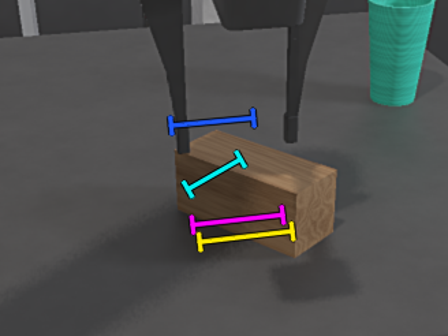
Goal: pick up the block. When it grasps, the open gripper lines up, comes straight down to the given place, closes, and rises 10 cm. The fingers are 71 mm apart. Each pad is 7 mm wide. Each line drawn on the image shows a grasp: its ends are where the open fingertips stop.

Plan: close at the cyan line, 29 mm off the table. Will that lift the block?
Yes
